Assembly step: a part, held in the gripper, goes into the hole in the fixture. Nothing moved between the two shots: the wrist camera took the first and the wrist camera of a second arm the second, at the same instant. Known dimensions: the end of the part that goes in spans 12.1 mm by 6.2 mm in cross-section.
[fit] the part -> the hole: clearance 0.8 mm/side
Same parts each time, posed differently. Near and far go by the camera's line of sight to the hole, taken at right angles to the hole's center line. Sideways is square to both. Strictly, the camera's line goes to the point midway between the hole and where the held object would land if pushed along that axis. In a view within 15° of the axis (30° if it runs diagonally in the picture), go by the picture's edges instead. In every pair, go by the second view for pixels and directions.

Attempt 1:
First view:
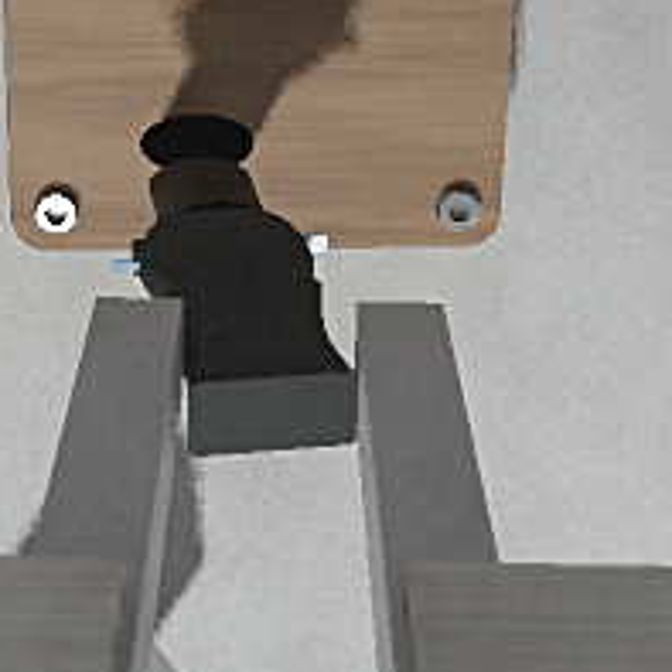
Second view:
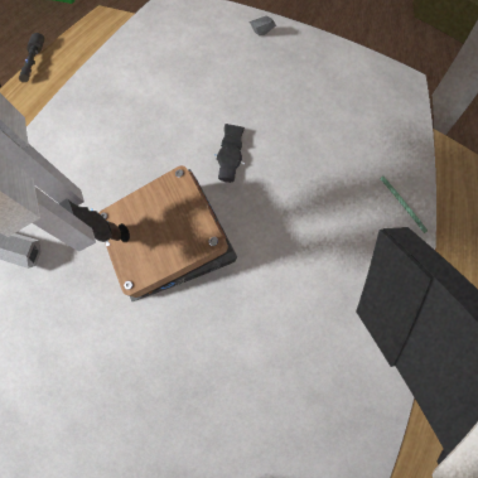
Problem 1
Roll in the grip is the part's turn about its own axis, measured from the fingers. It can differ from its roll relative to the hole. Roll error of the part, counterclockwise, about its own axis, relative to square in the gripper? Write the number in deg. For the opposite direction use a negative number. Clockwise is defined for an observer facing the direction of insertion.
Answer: 0

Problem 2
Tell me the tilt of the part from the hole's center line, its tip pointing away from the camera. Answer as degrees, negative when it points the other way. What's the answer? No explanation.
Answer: 4

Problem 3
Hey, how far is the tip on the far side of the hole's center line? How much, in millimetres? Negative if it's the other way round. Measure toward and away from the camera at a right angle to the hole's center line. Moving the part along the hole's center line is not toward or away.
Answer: 1

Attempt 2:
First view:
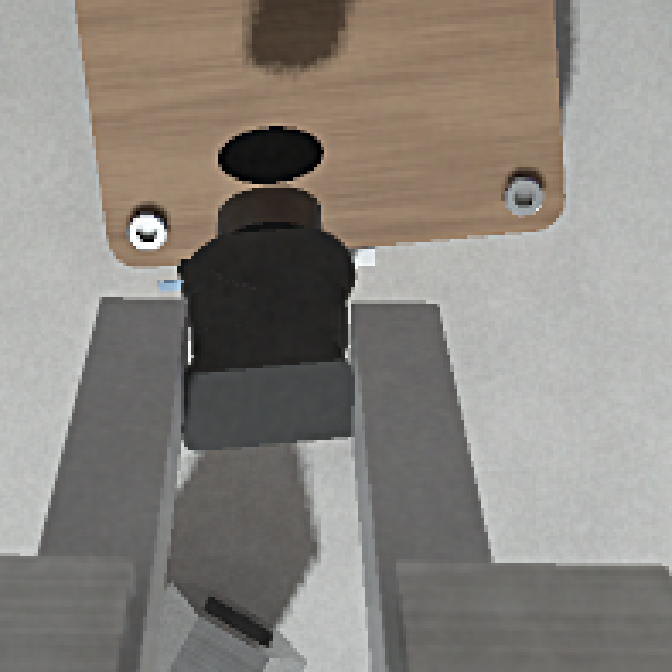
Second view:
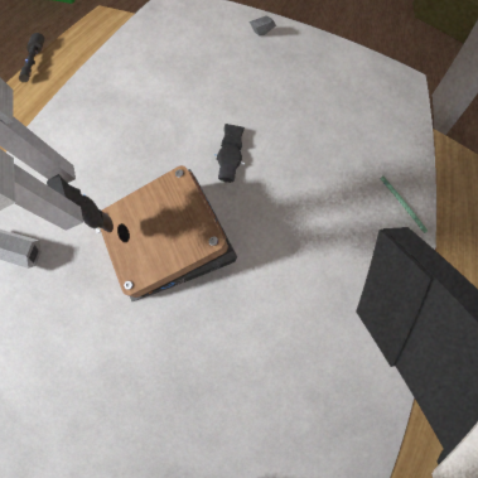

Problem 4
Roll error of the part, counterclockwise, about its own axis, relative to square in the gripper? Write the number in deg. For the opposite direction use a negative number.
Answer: 7

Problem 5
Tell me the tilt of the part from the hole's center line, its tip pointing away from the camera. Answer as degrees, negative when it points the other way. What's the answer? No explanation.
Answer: 0

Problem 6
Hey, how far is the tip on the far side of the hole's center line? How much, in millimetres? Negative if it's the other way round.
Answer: 0

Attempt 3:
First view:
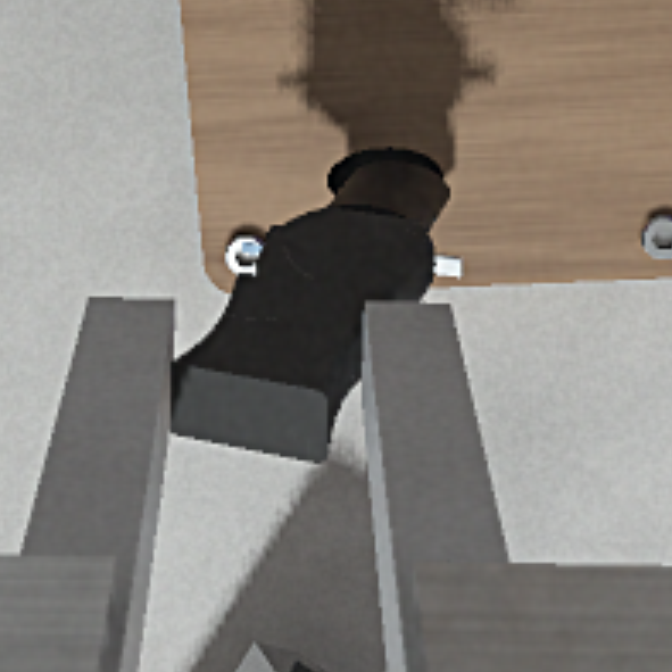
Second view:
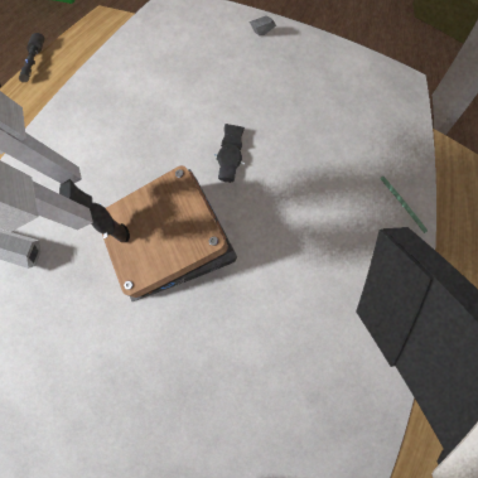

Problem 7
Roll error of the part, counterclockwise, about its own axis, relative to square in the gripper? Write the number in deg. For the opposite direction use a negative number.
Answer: 2

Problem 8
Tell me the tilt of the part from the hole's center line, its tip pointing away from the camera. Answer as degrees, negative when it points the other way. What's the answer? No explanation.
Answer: -17

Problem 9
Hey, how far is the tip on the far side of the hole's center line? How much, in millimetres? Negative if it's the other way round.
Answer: -2
